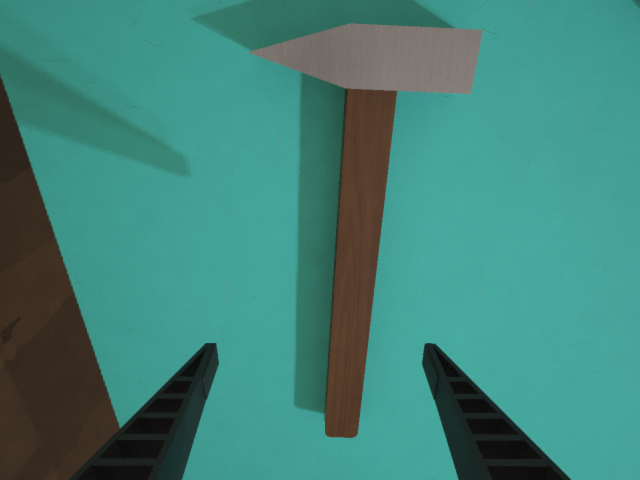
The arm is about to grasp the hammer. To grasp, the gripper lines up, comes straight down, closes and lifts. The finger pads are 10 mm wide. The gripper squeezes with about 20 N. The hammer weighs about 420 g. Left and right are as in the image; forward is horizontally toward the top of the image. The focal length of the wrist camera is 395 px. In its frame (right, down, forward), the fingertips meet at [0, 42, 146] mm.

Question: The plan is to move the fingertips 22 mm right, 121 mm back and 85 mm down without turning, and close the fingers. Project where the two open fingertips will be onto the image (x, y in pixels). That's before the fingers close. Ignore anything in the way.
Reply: [297, 409] and [407, 409]

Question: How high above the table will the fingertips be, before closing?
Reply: 8 mm

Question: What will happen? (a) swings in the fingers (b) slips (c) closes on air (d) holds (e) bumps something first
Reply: a

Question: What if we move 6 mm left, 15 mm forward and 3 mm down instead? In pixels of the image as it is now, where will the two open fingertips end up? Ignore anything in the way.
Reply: [199, 315] and [409, 315]

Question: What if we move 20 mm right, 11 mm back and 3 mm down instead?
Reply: [273, 370] and [469, 371]

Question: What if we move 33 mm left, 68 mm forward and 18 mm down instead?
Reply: [112, 159] and [336, 159]

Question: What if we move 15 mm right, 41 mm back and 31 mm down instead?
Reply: [273, 378] and [430, 378]
